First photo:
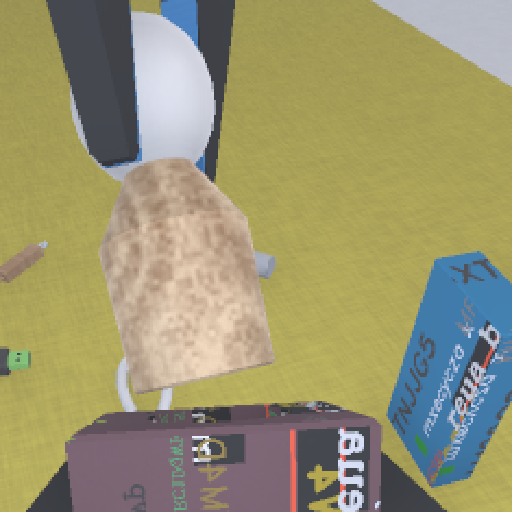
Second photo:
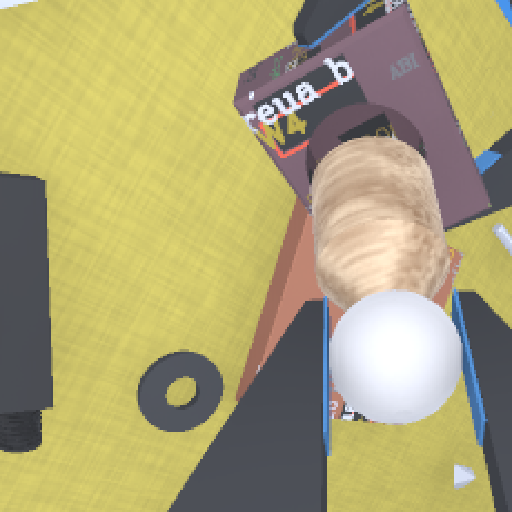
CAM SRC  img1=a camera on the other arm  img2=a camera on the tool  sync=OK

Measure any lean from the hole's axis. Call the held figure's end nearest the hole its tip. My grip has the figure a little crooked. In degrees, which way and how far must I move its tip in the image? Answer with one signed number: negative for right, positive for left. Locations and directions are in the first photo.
10°
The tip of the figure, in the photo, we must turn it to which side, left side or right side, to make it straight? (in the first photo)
left
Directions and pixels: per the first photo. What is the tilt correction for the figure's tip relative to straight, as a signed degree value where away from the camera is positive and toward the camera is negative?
+2°
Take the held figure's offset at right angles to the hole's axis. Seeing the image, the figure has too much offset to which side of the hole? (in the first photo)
The left
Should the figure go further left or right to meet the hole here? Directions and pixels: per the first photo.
right
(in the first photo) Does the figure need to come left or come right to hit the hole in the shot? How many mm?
Right, 2 mm
